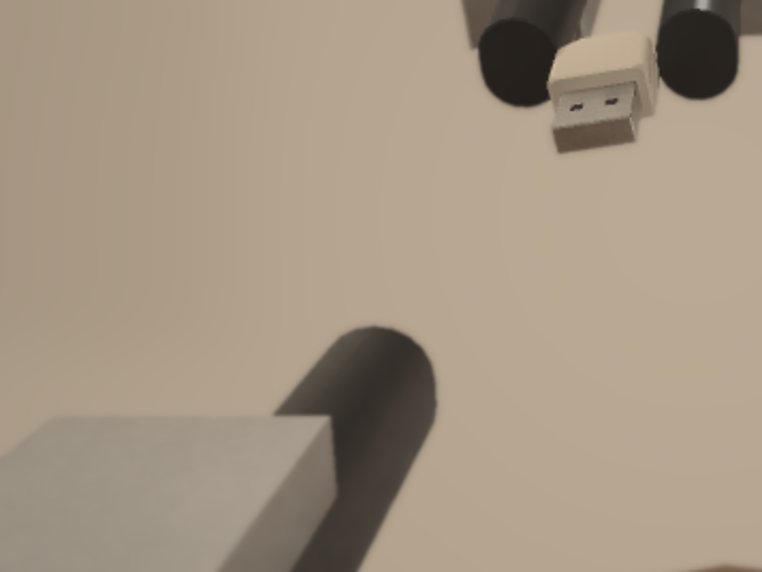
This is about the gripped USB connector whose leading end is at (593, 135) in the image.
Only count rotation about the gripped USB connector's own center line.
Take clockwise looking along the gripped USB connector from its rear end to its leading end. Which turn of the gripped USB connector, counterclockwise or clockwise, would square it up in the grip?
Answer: Counterclockwise
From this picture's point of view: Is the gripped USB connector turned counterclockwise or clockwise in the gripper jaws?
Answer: Counterclockwise
